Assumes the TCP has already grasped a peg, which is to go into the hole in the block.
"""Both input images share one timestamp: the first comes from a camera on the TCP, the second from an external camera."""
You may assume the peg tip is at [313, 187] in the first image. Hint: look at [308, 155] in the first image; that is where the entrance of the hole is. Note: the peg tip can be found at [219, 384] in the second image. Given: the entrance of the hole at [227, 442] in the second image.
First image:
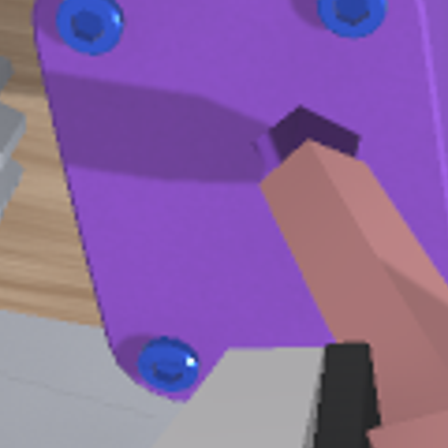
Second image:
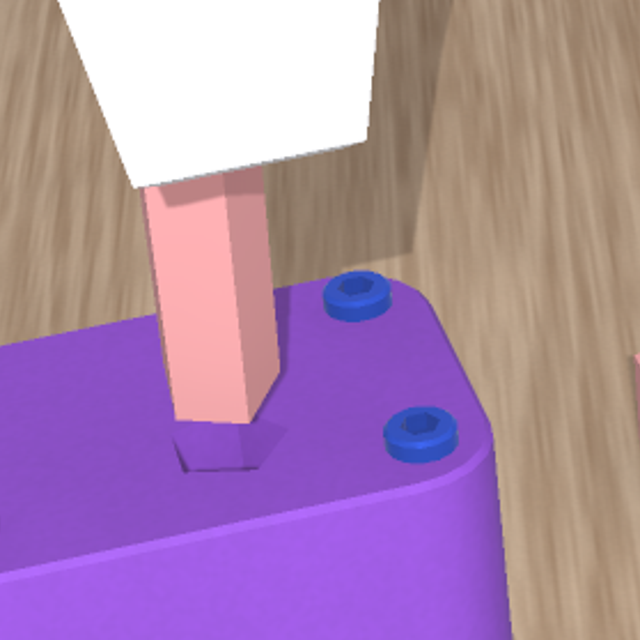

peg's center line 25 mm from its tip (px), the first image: [413, 360]
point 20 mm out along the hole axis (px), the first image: [282, 288]
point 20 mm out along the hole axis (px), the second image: [189, 203]
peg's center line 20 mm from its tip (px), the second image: [197, 194]
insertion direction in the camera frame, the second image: [0.13, 0.82, 0.56]
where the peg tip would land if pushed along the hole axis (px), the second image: [229, 448]
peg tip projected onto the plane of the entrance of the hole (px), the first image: [320, 154]
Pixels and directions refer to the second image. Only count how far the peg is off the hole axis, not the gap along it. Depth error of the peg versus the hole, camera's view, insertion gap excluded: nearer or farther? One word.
nearer
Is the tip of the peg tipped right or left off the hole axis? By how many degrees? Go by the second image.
left, 1 degree
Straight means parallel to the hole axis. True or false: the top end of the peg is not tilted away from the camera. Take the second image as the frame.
True
